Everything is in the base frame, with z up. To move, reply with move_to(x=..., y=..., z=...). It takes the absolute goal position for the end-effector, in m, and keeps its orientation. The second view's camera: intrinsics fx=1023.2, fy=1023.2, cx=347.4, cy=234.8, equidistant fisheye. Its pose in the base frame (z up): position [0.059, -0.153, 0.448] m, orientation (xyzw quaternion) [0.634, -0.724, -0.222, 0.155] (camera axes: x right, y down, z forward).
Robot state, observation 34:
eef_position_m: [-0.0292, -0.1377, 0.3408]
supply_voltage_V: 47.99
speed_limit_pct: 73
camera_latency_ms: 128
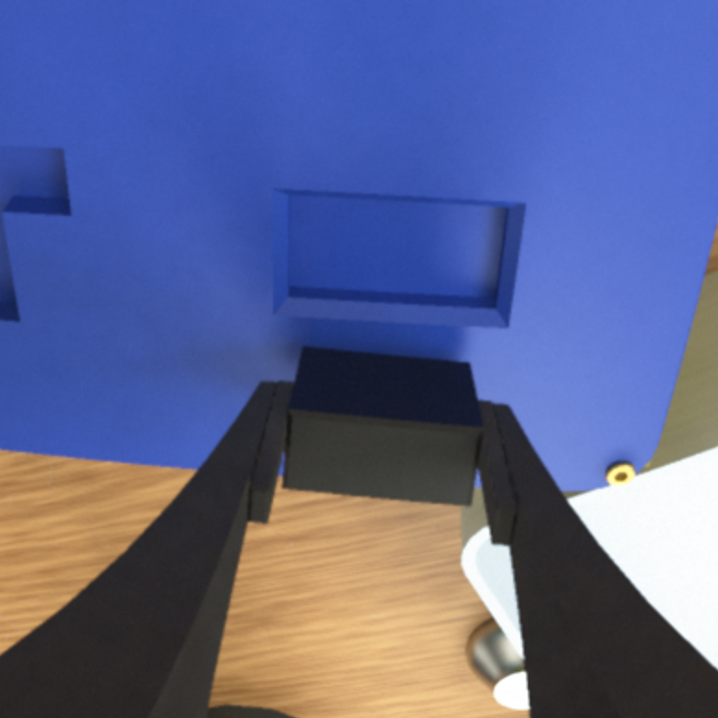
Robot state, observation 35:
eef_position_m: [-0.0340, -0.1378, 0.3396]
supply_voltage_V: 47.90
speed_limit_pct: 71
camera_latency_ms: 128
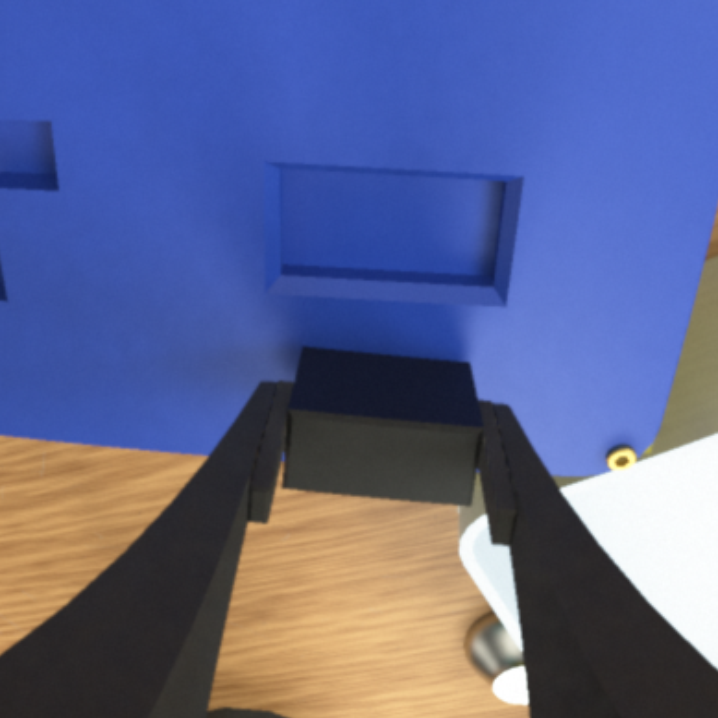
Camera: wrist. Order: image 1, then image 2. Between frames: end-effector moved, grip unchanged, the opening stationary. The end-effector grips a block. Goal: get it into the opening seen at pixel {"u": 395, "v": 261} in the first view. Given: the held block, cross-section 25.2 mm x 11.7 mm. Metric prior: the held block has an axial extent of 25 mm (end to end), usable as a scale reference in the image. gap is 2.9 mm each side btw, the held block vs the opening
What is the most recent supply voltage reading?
47.90 V
